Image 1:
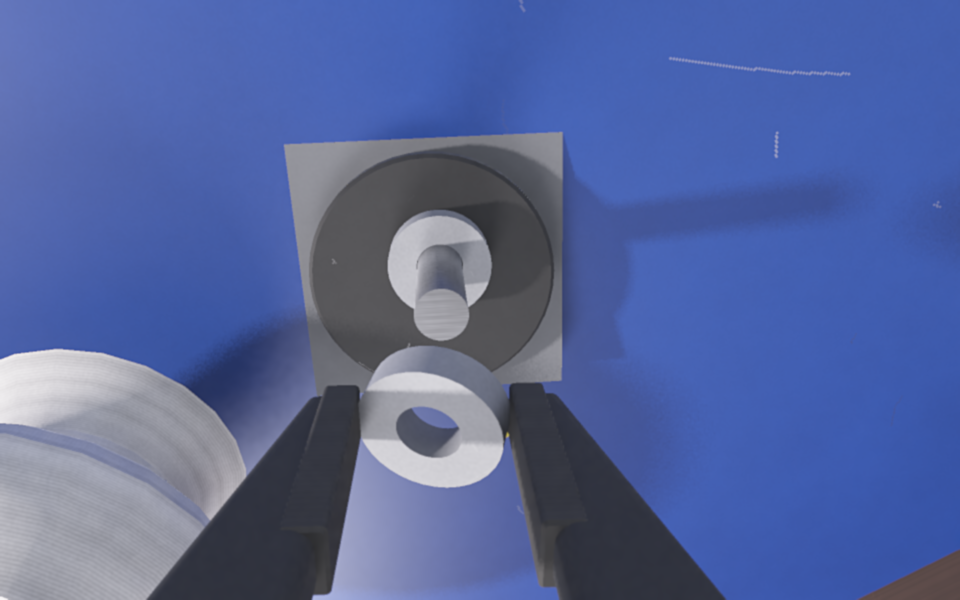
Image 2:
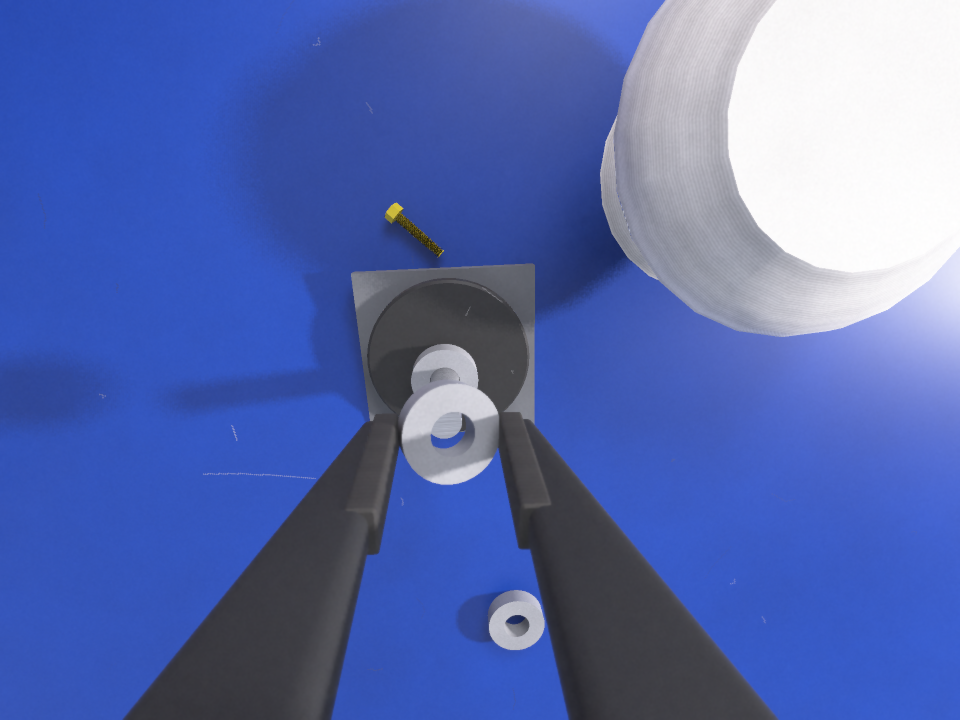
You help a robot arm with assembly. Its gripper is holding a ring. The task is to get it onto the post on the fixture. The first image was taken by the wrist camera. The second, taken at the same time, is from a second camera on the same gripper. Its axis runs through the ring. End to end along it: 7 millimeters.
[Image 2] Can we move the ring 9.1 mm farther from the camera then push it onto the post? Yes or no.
No. Tilt the ring's back end 15 degrees left and 14 degrees farther from the camera, pivoting on its leading end. Then make that move, and slide it straight on.
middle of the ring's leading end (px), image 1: [440, 403]
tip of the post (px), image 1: [441, 315]
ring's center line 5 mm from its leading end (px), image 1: [432, 423]
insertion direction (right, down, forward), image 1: [-0.07, -0.33, 0.94]
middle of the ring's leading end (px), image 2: [445, 427]
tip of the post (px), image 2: [444, 423]
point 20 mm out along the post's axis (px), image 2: [443, 458]
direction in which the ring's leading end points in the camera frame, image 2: [-0.33, -0.10, 0.94]
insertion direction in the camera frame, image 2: [-0.07, -0.33, 0.94]
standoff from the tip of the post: 19.5 mm
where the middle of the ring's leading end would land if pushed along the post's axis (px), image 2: [445, 395]
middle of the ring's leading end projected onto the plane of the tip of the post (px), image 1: [439, 357]
